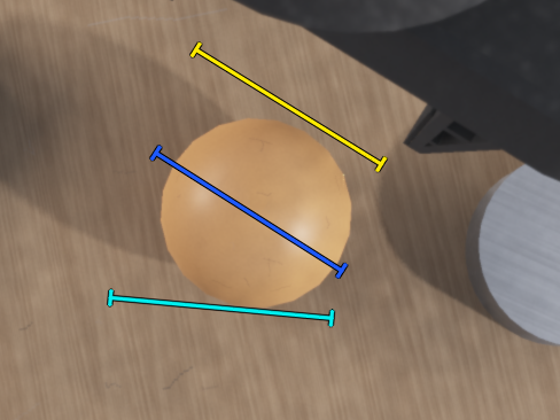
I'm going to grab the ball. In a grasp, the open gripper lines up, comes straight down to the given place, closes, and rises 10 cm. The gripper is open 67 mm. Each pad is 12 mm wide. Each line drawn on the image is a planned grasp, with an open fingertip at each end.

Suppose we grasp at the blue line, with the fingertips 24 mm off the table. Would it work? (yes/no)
yes
